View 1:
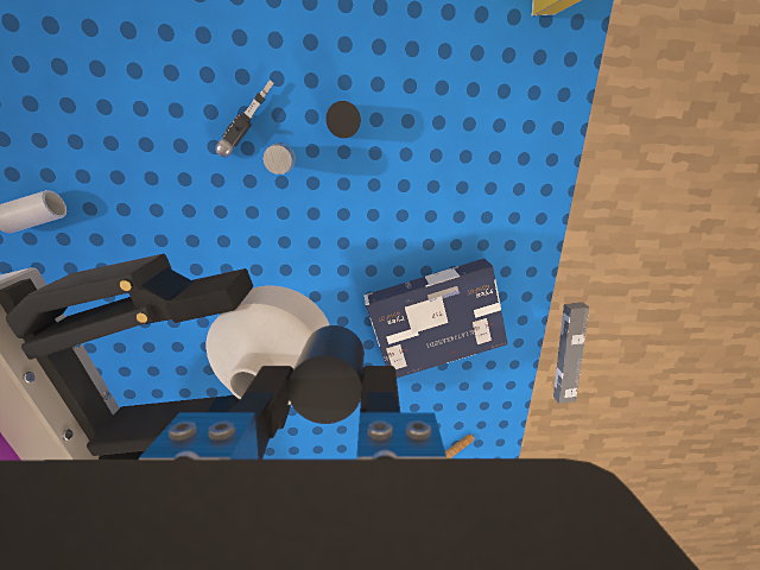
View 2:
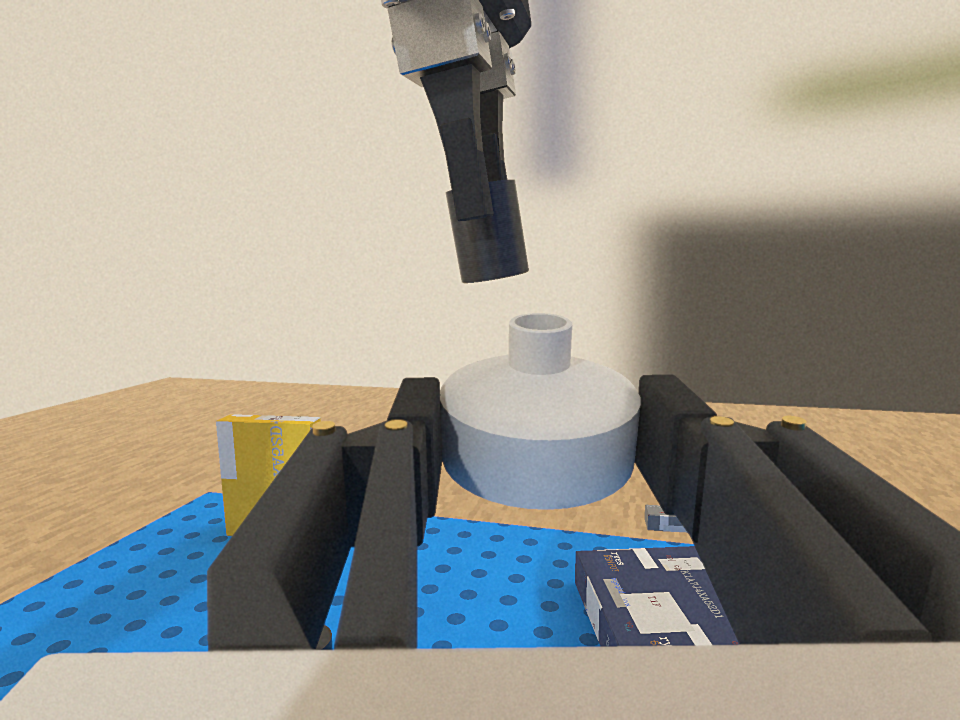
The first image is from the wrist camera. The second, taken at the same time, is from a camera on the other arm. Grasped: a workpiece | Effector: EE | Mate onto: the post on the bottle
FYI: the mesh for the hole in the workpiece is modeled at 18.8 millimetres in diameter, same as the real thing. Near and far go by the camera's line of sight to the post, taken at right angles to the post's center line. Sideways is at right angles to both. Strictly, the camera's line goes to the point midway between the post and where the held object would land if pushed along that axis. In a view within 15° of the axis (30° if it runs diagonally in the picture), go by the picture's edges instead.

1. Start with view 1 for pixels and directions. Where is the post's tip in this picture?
(246, 385)
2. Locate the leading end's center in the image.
(334, 353)
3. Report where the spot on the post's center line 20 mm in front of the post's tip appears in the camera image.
(224, 420)
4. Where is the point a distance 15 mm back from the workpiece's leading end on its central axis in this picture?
(329, 370)
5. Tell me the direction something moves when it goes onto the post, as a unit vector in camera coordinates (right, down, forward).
[0.10, -0.40, 0.91]
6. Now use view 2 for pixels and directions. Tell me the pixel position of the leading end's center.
(495, 276)
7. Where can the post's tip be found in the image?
(540, 321)
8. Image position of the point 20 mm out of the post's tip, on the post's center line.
(542, 246)
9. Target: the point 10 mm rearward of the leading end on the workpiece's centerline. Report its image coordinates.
(490, 246)
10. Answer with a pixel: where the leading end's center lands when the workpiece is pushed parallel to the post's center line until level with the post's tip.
(495, 284)
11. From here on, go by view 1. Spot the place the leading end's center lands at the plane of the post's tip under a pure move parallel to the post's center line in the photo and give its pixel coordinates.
(335, 349)
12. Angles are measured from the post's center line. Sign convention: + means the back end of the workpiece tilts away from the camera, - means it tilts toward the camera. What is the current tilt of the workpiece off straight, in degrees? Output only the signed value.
-13
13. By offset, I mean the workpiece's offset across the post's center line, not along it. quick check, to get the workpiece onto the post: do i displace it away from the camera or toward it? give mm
away from the camera, 35 mm
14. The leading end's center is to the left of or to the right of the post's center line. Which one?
right
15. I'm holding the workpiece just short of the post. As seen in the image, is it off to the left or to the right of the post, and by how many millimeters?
To the right, 25 mm
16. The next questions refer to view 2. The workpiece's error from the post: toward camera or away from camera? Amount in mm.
Away from camera, 41 mm.
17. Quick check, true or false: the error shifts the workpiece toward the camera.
False
